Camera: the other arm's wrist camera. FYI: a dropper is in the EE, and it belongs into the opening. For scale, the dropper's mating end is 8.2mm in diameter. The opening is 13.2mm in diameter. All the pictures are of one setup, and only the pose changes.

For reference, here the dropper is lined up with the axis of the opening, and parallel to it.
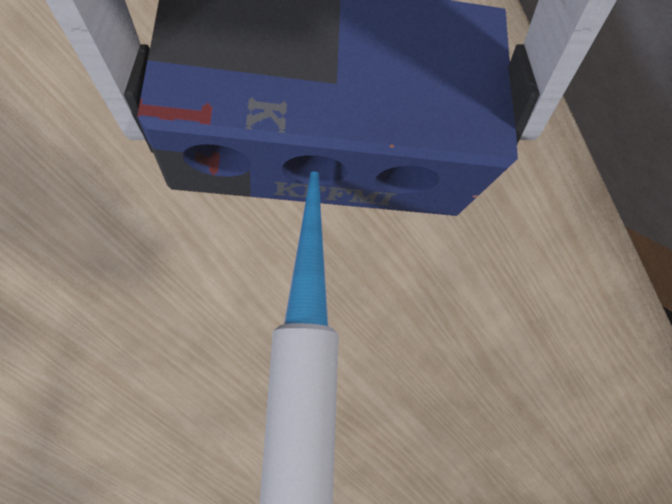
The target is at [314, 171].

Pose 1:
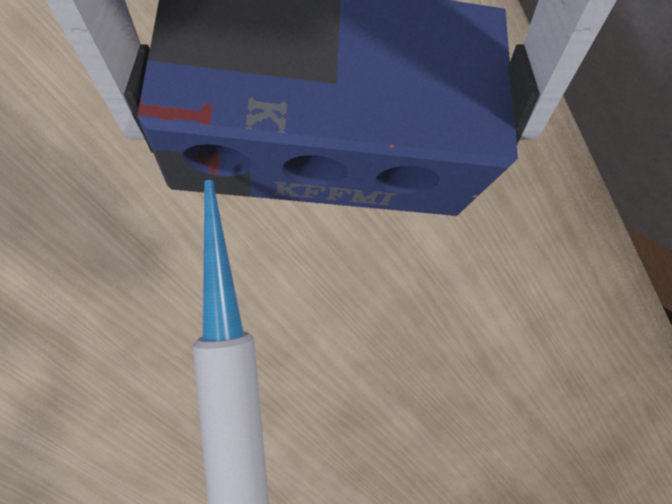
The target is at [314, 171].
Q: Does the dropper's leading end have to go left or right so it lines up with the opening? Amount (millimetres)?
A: 20.6 mm right
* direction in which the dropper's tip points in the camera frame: [-0.08, -1.00, -0.04]
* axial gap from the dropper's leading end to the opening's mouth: 3.5 mm
